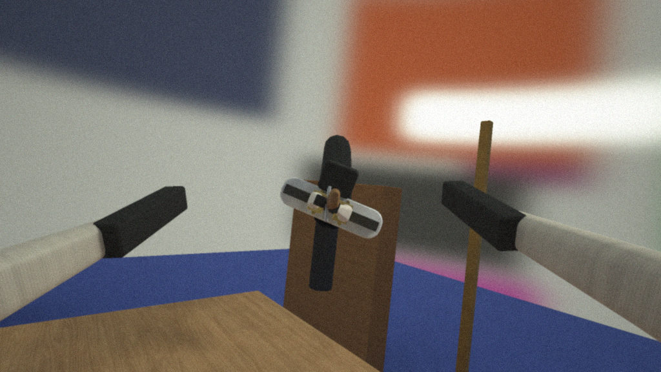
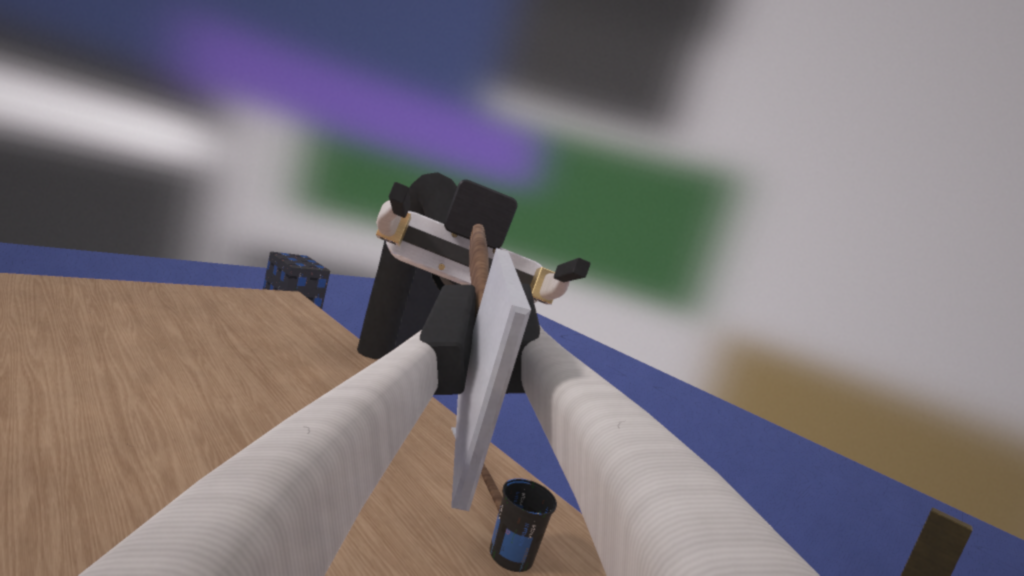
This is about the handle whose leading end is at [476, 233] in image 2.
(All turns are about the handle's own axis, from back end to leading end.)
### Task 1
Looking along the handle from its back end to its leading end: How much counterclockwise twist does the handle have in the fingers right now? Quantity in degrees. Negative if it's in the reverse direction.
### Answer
-16.8
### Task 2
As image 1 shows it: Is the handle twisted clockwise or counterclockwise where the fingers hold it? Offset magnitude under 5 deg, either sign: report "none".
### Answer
counterclockwise
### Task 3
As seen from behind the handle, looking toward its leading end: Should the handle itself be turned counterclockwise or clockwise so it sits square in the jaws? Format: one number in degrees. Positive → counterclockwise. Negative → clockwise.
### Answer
+16.8
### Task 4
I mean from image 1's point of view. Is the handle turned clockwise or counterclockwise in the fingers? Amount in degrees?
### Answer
16.8 deg counterclockwise
